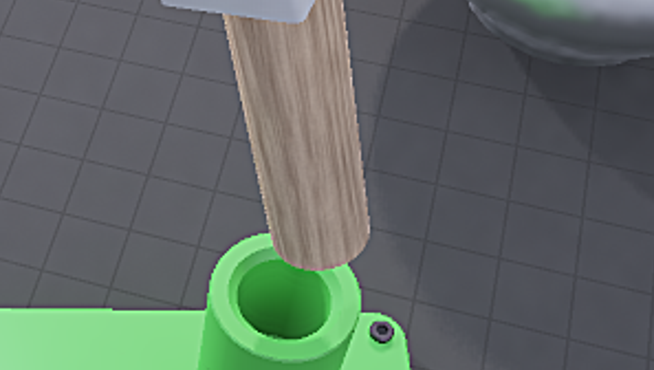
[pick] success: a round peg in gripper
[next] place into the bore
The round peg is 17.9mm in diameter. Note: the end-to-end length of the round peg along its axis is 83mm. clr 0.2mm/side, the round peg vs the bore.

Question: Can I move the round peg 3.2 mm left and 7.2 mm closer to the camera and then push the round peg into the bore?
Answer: Not yet. Tilt the round peg's top 15° right and 2° closer to the camera, pivoting on its lower end. Then make that move, and guide it straight in.
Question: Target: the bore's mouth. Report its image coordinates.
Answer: (285, 294)
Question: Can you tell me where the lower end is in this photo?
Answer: (319, 231)
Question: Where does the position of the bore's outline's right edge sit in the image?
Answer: (332, 306)
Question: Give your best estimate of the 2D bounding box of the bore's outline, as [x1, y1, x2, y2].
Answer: [237, 254, 333, 335]
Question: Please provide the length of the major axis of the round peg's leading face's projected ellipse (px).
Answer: 99
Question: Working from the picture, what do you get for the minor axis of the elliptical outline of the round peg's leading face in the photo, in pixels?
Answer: 75
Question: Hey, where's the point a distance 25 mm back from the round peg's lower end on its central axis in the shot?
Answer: (304, 142)
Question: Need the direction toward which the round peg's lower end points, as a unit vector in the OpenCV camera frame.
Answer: [0.29, 0.62, 0.73]
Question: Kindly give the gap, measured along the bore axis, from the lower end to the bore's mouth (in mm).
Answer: 13.2
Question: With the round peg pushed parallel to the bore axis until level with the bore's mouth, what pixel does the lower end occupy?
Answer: (309, 268)
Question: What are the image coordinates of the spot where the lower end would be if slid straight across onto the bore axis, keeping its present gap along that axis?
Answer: (293, 258)
